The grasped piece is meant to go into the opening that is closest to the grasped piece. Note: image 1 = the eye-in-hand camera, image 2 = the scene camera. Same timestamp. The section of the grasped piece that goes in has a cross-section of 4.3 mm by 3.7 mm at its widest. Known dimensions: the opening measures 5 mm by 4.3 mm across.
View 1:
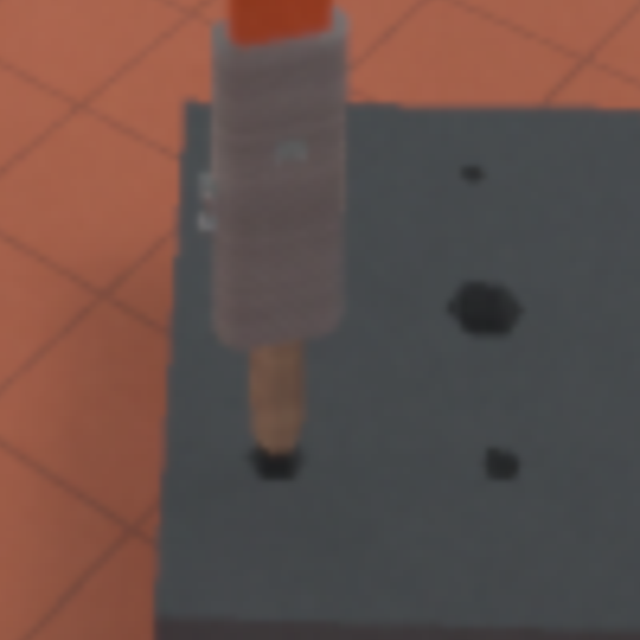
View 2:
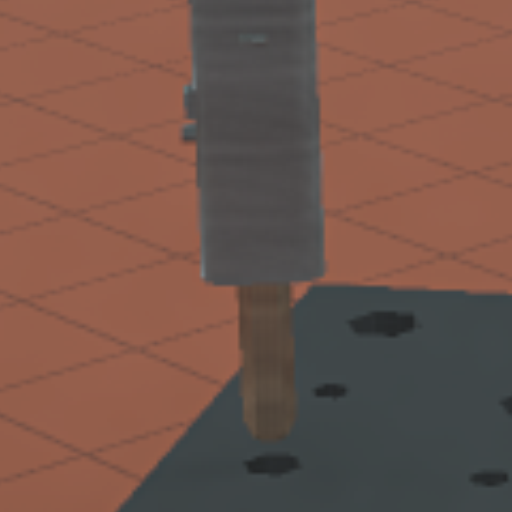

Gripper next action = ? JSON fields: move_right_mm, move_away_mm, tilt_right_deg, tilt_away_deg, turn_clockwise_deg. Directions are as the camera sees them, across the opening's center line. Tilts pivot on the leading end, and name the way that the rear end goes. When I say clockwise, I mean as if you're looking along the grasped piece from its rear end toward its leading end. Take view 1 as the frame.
{"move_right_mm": 0.0, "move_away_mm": 0.2, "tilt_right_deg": 0, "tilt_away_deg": 0, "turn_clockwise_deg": 17}

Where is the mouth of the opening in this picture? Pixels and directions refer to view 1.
(276, 458)

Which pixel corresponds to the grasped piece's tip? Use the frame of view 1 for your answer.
(276, 439)

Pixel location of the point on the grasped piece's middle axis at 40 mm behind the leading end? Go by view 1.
(279, 62)

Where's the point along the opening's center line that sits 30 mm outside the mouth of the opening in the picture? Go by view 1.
(278, 189)

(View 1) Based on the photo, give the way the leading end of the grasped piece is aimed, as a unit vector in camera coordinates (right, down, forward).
[0.03, 0.83, 0.55]

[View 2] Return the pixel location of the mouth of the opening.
(272, 464)

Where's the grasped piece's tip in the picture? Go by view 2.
(270, 436)

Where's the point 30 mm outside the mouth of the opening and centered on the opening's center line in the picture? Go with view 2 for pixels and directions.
(257, 110)

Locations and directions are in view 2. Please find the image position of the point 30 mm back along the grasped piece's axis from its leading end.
(255, 80)

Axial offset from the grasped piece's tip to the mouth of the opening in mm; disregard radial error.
2.6 mm

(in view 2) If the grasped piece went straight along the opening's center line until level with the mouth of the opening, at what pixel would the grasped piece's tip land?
(271, 465)

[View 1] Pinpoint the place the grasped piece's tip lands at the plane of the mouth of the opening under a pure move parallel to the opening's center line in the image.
(276, 460)
